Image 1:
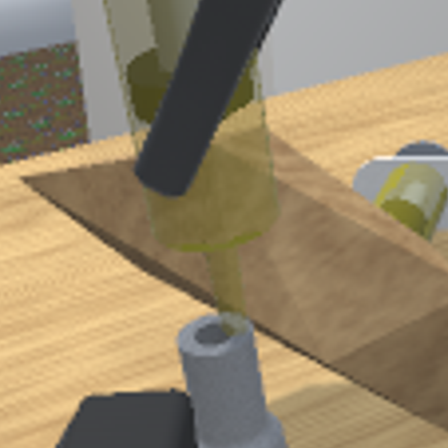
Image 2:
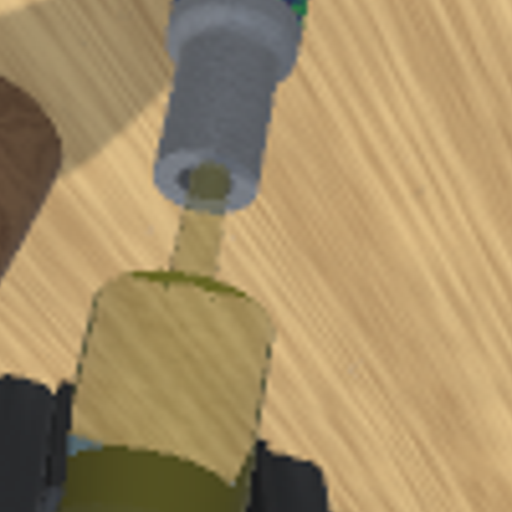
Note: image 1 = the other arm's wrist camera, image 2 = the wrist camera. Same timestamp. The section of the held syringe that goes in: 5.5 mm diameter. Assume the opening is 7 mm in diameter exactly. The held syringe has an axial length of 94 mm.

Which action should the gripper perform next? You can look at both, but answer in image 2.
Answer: Move the held syringe 1 mm left and 4 mm away from the camera. Then push it straight in.
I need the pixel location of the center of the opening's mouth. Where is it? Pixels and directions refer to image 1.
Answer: (214, 333)
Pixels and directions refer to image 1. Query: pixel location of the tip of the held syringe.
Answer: (235, 328)
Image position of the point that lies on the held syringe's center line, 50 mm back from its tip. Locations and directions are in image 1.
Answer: (182, 35)
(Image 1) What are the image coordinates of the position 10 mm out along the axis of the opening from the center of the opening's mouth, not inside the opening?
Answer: (204, 282)
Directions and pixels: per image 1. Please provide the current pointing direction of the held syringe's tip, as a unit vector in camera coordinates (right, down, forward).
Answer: [0.15, 0.80, 0.58]
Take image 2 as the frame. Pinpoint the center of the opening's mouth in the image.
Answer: (205, 183)
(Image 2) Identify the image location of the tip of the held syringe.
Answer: (212, 172)
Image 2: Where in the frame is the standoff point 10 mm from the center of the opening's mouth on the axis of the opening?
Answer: (191, 252)
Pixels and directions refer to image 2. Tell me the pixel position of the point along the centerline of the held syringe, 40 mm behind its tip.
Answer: (150, 483)
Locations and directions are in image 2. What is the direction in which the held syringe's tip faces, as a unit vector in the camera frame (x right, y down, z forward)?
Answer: [0.18, -0.85, 0.49]
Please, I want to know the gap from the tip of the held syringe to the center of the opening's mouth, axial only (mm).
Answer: 1 mm
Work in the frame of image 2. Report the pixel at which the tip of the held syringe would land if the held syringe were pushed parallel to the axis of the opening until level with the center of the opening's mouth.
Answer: (213, 166)
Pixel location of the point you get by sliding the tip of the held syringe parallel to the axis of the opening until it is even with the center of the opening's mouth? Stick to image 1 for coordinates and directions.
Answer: (236, 333)
